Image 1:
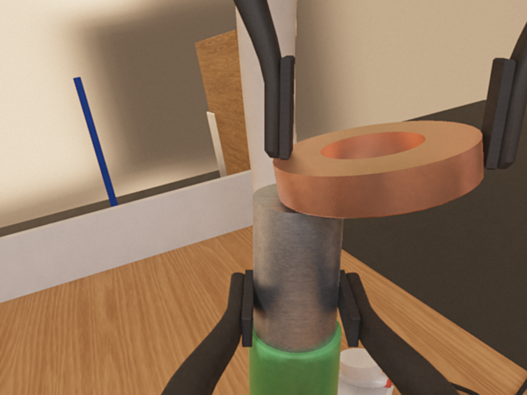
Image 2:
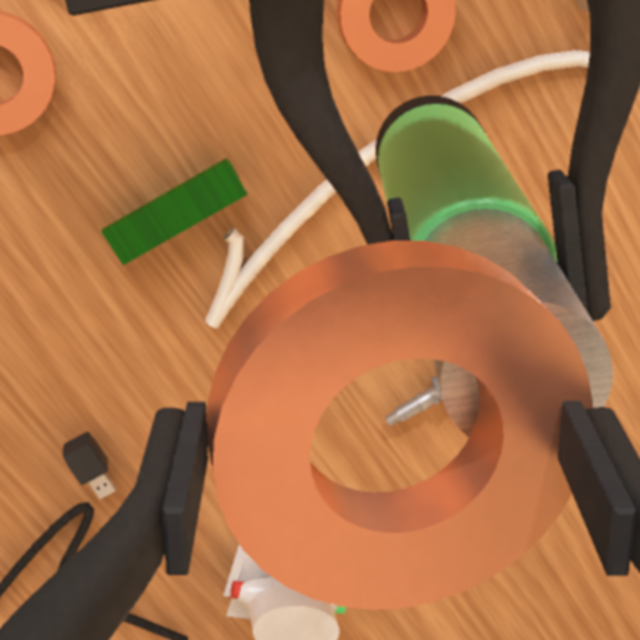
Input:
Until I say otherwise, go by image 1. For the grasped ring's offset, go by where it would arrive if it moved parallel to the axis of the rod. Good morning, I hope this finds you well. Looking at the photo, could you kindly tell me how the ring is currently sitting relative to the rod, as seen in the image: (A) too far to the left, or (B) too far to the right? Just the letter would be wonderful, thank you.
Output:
B
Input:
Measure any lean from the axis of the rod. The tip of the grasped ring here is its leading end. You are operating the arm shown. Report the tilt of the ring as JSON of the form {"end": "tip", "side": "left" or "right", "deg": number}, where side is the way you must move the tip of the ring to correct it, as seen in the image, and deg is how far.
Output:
{"end": "tip", "side": "left", "deg": 11}
